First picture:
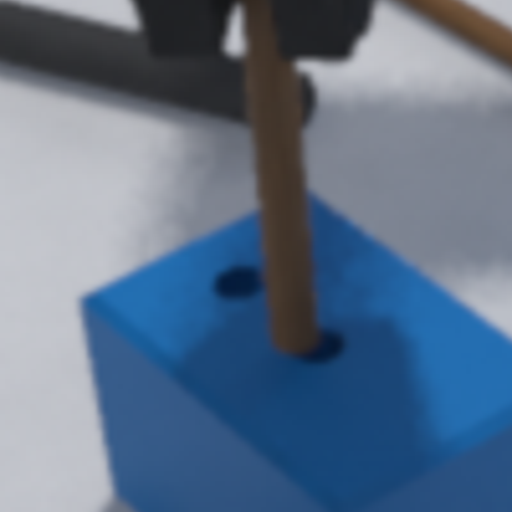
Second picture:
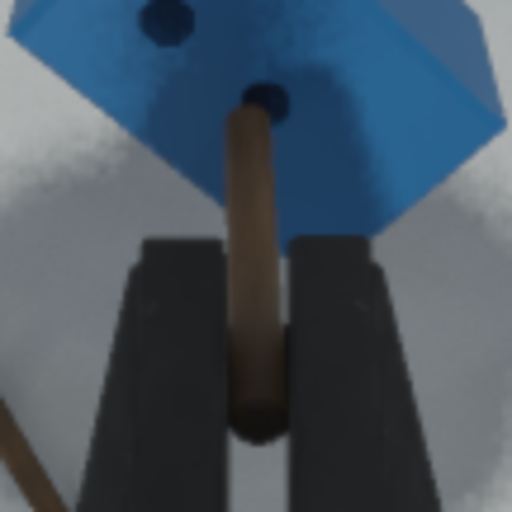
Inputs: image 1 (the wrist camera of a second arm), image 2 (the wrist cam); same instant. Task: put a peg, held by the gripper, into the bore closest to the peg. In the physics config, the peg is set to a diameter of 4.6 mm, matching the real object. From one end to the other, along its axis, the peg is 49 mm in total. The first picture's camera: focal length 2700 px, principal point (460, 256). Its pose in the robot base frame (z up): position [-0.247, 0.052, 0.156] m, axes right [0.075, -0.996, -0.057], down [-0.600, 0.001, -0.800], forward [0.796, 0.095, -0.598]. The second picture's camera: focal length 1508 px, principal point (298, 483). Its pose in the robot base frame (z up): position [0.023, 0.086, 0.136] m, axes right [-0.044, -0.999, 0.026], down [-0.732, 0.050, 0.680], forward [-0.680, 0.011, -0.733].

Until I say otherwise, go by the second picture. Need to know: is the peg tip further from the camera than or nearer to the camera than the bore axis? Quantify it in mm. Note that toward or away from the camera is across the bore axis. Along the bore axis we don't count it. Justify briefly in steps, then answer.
The second picture: tip at (247, 123), bore at (265, 106)
The first picture: tip at (295, 343), bore at (318, 345)
Let g be the gap along the axis, d the offset away from the second picture's camera, and s the offset to the right in the second picture
s ≈ -1.8 mm
In the second picture it looks 1.6 mm out along the axis: 0.48 g + 0.88 d + 0.01 s = 1.6
In the first picture it looks 0.4 mm out along the axis: 0.78 g - 0.6 d - 0.15 s = 0.4
Solving: g = 1.1 mm, d = 1.2 mm
Final answer: further, 1.2 mm
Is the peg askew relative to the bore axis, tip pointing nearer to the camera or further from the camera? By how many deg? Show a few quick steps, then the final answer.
If it were straight, the peg would be seen about 29° from end-on
It's seen about 27° from end-on
Its rear end leans 29 - 27 = 2° nearer to the camera, so its tip points further from the camera
Final answer: further, 2°
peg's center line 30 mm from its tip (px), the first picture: (271, 67)
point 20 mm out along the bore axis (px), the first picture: (298, 170)
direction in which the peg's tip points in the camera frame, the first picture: [0.04, 0.82, 0.57]
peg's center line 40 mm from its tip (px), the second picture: (256, 357)
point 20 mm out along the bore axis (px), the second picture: (267, 214)
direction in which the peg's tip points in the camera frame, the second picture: [-0.04, -0.66, 0.75]
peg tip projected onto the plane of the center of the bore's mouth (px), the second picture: (247, 117)
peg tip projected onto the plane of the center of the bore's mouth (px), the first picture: (296, 353)
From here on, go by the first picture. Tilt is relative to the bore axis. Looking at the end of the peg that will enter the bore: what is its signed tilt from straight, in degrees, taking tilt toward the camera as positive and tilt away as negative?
2°
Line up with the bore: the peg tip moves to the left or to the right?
right
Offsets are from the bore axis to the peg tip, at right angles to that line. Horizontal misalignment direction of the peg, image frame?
left
